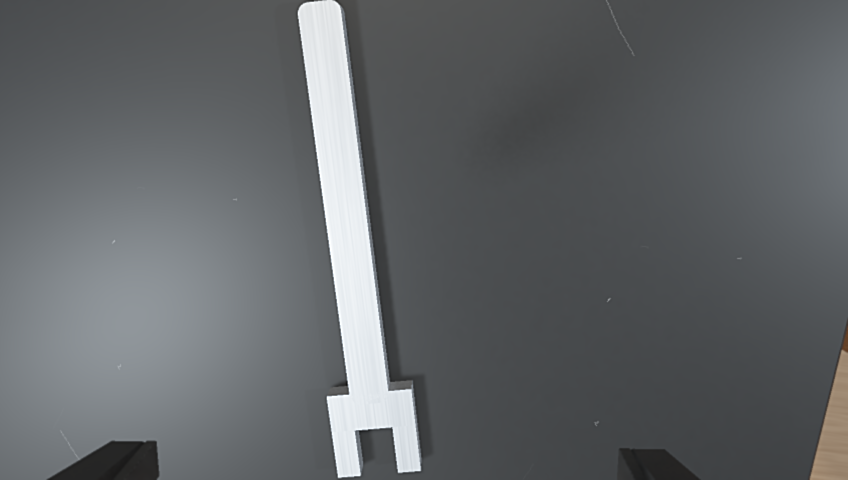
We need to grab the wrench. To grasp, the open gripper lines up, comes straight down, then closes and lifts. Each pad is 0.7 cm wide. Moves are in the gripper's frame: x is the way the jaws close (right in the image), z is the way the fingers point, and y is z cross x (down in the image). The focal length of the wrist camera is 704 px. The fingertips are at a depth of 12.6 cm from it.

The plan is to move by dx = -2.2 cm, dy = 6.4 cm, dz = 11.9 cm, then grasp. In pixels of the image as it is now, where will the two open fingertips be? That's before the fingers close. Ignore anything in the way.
(242, 453) and (467, 457)

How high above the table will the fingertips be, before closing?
0.3 cm

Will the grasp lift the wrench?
Yes

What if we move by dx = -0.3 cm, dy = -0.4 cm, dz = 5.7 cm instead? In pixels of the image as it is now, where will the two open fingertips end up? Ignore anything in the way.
(233, 331) and (552, 335)

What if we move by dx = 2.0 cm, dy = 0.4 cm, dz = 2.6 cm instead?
(301, 416) and (682, 422)

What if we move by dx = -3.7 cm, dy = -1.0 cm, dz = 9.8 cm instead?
(164, 269) and (424, 271)

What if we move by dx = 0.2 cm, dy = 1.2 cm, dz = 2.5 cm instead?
(217, 449) and (594, 455)
